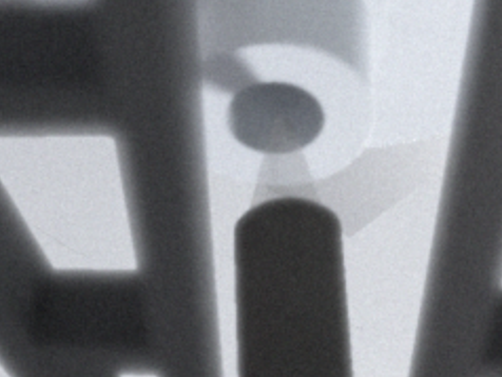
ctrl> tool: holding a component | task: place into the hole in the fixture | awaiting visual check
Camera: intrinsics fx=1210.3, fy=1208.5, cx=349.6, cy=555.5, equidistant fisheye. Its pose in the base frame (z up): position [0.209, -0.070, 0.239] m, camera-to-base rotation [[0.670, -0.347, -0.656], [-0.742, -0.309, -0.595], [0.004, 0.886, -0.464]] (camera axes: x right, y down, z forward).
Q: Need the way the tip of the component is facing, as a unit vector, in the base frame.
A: [0.05, 0.13, -0.99]
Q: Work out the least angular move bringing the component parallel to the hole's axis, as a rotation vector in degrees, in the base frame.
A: [-7, 3, 0]
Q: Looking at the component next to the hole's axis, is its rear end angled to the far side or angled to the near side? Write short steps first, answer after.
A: If it were straight, the component would be seen about 42° from end-on
It's seen about 48° from end-on
Its rear end leans 48 - 42 = 6° to the far side, so its tip points to the near side
Final answer: far side
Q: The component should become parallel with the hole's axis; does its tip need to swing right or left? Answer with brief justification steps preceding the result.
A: Tip at (281, 119)
30 mm back along its center line: (292, 328)
If it were straight, that would be at (272, 309)
The difference has a component of 21.2 px right
At about 9.45 px/mm, that's 21.2 / 9.45 = 2.2 mm
Its rear end leans asin(2.2 / 30) = 4° that way, so its tip points left
Final answer: right
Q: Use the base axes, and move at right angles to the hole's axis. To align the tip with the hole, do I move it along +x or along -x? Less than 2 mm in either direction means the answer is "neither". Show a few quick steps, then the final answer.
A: Move right ≈ -0.8 mm, along [0.61, -0.80, 0.00]
Move to the far side ≈ 1.1 mm, along [-0.80, -0.61, 0.00]
x: -0.8 × 0.61 + 1.1 × -0.8 = -1.4 mm
Final answer: neither
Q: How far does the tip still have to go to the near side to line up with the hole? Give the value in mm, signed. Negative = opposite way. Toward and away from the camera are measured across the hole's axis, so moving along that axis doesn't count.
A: -1.1
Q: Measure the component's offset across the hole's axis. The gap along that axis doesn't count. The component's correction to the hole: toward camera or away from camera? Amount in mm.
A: Away from camera, 1.1 mm.
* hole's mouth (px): (275, 118)
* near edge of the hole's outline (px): (276, 81)
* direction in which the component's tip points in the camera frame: [-0.07, -0.93, 0.35]
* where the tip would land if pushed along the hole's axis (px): (282, 112)
